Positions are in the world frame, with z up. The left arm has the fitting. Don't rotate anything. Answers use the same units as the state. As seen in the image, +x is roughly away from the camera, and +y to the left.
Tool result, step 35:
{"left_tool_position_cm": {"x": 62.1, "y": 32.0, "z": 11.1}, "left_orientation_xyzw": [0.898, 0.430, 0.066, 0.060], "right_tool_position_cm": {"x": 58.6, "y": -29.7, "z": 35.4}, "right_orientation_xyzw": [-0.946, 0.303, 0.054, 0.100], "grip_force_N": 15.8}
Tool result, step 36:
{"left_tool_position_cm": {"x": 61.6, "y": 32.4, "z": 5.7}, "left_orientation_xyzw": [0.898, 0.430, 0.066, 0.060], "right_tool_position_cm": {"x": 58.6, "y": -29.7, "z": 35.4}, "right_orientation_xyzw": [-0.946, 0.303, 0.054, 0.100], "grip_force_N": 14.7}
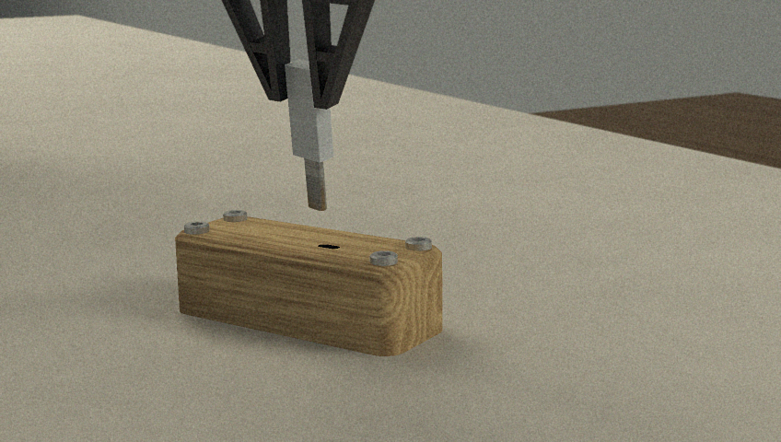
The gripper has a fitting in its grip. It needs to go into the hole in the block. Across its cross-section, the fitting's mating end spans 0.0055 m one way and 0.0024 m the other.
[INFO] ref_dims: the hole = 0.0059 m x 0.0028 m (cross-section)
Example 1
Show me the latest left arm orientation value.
[0.898, 0.430, 0.066, 0.060]

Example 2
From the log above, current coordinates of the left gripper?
{"x": 61.6, "y": 32.4, "z": 5.7}

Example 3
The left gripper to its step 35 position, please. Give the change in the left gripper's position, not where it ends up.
{"x": 0.5, "y": -0.4, "z": 5.4}
